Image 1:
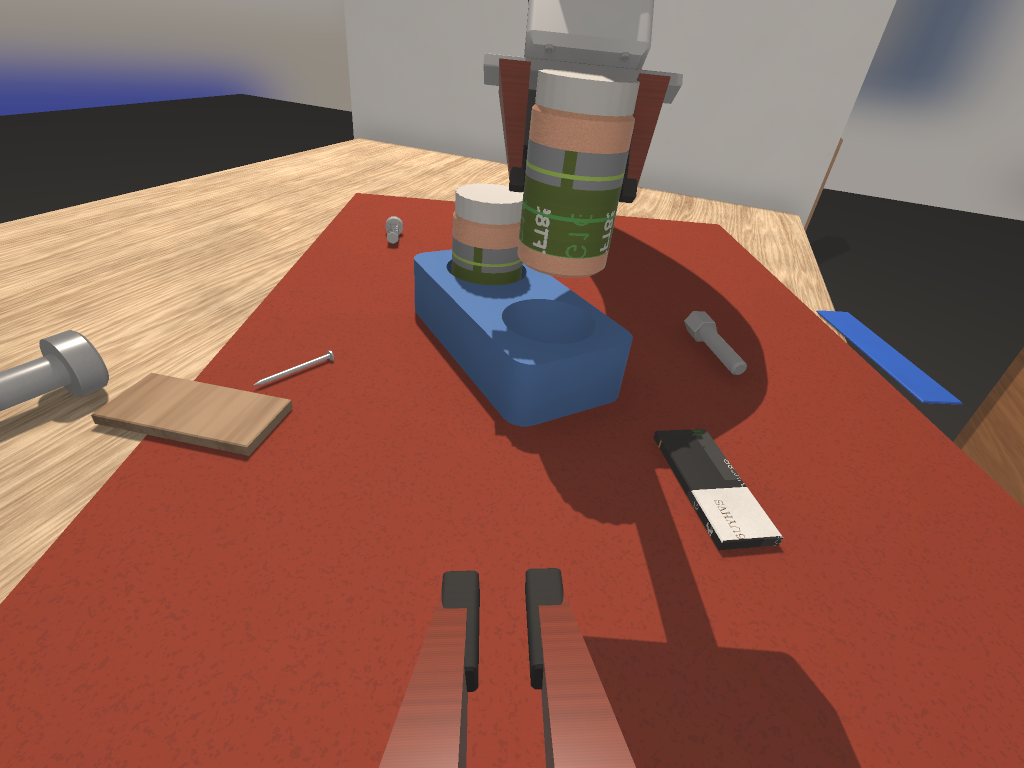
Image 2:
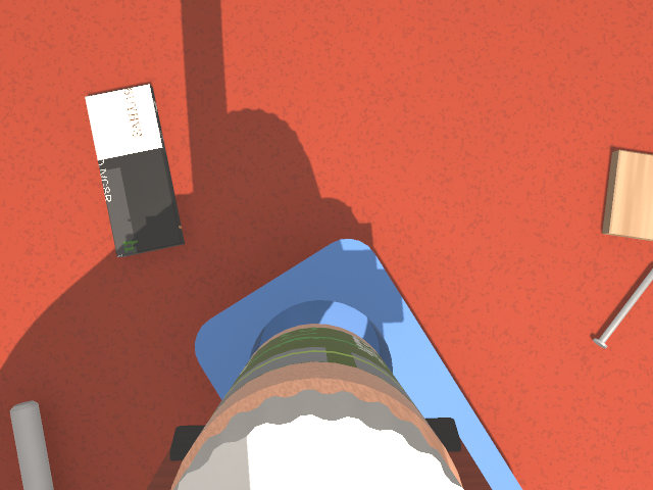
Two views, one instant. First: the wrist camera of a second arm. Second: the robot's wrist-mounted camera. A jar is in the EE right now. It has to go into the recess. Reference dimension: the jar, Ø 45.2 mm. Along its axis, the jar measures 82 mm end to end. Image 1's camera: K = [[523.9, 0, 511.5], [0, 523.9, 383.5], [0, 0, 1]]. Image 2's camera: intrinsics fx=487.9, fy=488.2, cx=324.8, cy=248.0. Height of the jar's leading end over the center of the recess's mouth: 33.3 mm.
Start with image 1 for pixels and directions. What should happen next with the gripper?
It's lined up and straight, so guide it straight in.
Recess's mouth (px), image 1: x=548, y=319
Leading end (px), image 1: x=561, y=261
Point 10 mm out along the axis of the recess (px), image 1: x=551, y=303
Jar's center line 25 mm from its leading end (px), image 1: x=568, y=212
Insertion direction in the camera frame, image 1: [-0.09, 0.82, 0.56]
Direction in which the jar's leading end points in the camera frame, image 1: [-0.09, 0.82, 0.56]
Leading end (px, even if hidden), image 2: x=315, y=401
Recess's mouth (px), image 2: x=320, y=372
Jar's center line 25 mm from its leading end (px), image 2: x=316, y=431
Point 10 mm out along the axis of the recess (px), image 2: x=321, y=379
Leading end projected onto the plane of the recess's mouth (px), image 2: x=315, y=375
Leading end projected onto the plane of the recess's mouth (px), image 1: x=552, y=319
